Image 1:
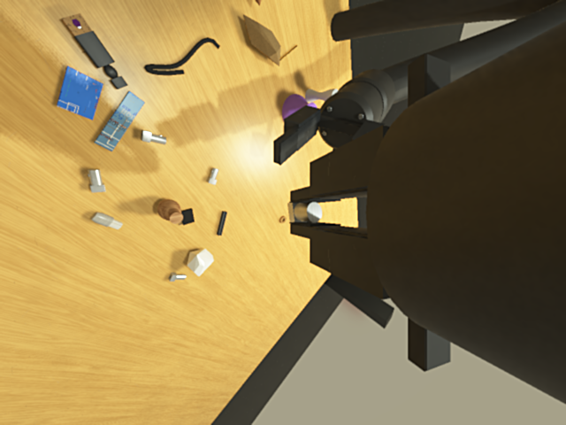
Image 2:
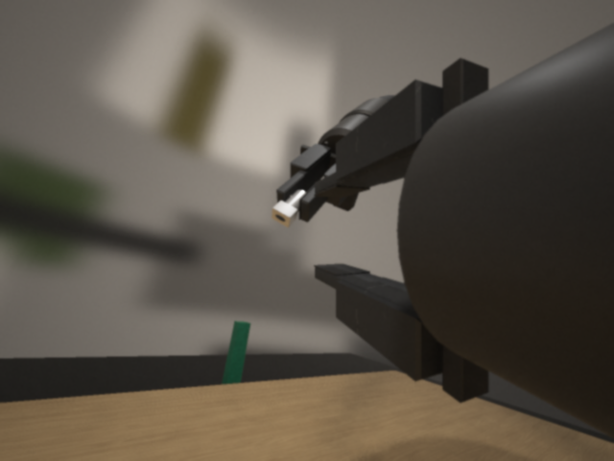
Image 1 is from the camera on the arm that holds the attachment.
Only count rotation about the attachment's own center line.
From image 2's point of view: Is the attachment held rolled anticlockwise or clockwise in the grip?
clockwise
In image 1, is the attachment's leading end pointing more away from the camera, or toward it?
away
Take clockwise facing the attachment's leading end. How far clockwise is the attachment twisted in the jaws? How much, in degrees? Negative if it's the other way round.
+9
